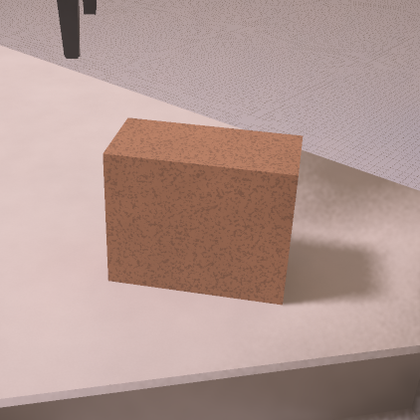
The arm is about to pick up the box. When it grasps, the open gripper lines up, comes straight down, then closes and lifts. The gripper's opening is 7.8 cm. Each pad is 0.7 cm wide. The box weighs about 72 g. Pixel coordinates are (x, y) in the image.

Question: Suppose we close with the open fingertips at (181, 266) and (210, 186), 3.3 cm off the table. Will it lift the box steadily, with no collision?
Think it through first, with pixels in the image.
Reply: Way in: clear.
The fingers overlap it by 4.0 cm from their tips.
Width at the pads: 4.3 cm
Once gripped, the pads press on it head-on.
Weight: about 72 g
Center of mass: (203, 209), 0.2 cm horizontally from the middle of where it's gripped
The pads can hold that.
Answer: Yes
